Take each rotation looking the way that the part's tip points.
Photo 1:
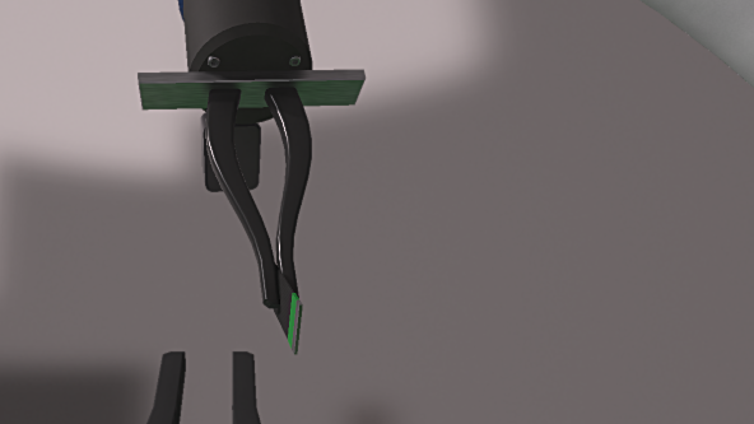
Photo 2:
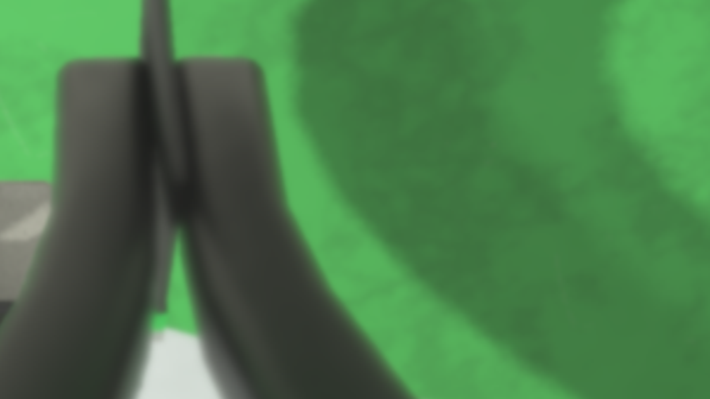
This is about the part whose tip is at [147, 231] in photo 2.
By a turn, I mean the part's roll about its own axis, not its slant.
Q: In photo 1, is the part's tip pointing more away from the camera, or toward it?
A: toward
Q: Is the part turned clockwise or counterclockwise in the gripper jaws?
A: counterclockwise
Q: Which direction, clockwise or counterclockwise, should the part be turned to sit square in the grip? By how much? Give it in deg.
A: 3.8° clockwise
